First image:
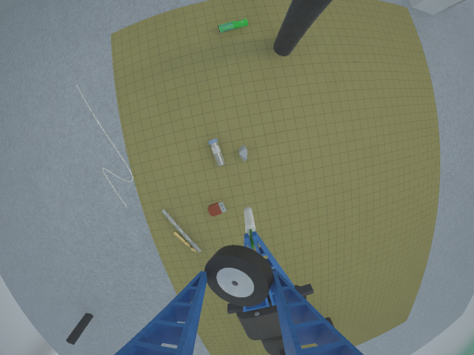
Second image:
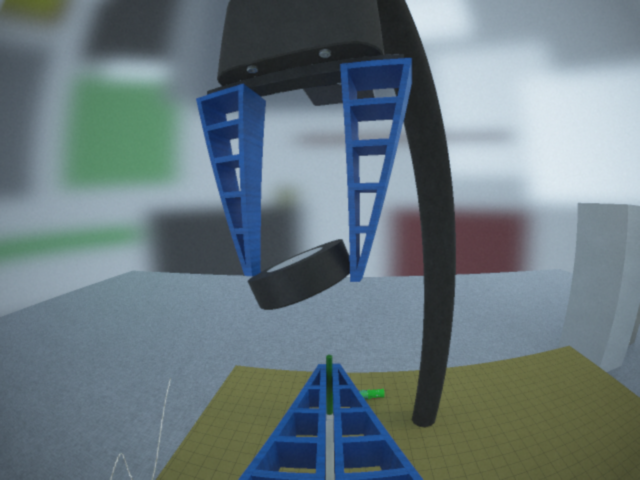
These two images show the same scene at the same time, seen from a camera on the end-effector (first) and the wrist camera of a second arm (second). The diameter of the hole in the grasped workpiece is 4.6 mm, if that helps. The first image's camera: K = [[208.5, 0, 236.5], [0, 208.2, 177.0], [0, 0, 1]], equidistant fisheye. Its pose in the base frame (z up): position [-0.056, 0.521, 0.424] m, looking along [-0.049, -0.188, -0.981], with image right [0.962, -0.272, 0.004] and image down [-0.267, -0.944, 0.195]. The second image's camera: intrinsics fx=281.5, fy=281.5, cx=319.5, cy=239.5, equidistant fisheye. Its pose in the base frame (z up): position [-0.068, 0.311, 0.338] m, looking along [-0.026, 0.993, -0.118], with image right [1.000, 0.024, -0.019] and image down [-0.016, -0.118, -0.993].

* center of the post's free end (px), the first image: [252, 246]
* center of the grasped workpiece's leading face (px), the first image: [242, 271]
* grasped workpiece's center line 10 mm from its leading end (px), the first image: [236, 280]
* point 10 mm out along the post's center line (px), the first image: [253, 252]
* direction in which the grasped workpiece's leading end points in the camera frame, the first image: [0.38, -0.24, 0.89]
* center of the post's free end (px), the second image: [329, 355]
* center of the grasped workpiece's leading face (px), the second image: [306, 286]
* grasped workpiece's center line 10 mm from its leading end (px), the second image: [297, 266]
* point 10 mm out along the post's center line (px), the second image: [329, 337]
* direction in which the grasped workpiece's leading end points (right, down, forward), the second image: [0.40, 0.92, 0.06]
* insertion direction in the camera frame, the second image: [0.02, 1.00, 0.07]
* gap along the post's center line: 34 mm
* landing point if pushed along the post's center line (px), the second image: [309, 355]
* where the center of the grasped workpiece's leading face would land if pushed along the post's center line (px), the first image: [241, 248]
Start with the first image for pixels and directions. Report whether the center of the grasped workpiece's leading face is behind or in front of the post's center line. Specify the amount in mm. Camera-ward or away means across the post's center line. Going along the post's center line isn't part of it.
behind, 1 mm
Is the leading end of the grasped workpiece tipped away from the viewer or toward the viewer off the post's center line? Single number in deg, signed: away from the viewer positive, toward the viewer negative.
-4.4
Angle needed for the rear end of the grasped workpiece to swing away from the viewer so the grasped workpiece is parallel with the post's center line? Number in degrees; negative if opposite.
-4.4
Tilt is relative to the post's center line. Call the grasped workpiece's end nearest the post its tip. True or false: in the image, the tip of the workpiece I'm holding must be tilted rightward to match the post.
False
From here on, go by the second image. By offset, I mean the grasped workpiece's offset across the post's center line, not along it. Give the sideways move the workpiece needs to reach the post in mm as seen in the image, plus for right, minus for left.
+10 mm
